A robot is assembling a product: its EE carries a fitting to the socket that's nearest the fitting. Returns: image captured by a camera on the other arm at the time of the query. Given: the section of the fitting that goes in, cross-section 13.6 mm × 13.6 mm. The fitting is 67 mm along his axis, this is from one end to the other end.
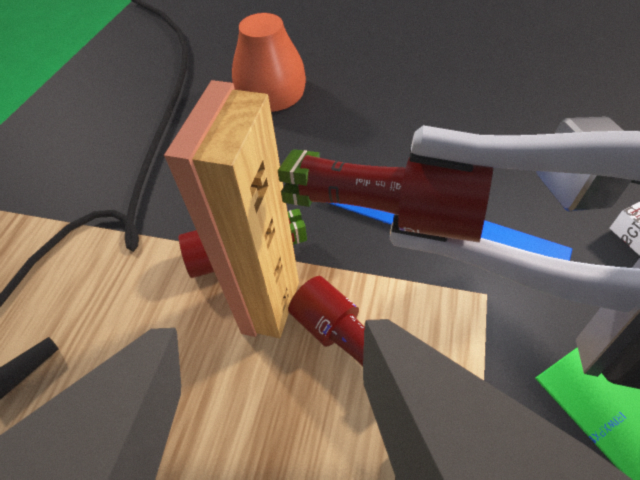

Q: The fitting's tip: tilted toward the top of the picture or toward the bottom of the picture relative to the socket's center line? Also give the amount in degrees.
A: 1 degree down

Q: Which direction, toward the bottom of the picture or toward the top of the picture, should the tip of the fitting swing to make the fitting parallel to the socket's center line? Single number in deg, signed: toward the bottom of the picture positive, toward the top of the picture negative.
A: -1

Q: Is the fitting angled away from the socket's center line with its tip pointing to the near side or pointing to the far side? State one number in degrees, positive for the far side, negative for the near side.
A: 6

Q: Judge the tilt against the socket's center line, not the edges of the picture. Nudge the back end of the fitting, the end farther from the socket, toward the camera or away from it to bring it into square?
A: Away from it

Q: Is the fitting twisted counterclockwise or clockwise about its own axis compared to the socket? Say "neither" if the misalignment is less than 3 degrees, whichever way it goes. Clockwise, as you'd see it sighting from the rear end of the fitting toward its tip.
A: clockwise

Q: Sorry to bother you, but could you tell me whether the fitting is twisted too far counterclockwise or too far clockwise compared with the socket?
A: Clockwise
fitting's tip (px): (286, 175)
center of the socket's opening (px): (259, 186)
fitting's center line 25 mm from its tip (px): (355, 185)
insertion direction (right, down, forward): [-0.97, -0.18, 0.19]
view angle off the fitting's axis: 68 degrees
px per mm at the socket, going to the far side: 0.9
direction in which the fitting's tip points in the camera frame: [-0.94, -0.17, 0.29]
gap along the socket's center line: 8.9 mm
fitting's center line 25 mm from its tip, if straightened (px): (356, 187)
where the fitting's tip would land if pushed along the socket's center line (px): (262, 172)
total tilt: 6 degrees
